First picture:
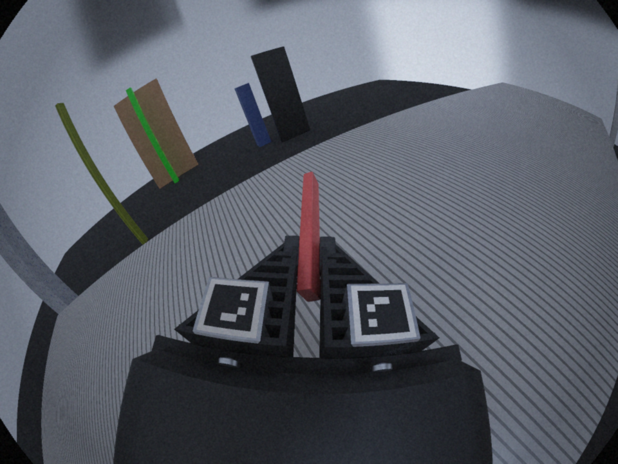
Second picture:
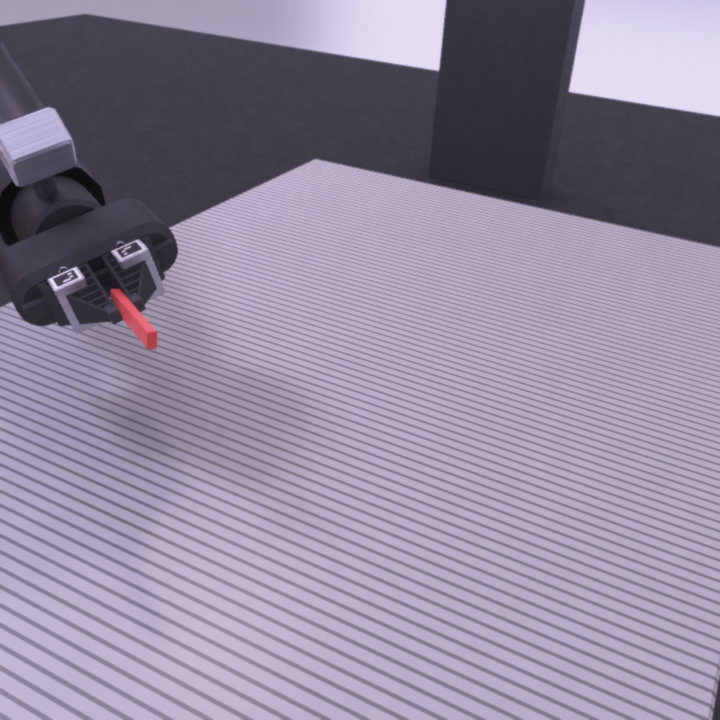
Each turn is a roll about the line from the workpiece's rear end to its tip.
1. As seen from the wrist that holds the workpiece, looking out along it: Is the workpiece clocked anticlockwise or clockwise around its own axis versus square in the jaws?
Anticlockwise
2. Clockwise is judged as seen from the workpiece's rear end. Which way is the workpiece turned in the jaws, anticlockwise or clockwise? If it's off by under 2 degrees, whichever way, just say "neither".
Anticlockwise
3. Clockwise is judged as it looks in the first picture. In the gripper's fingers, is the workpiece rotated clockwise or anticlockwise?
Anticlockwise
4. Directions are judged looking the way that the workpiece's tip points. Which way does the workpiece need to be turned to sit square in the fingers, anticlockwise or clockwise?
Clockwise
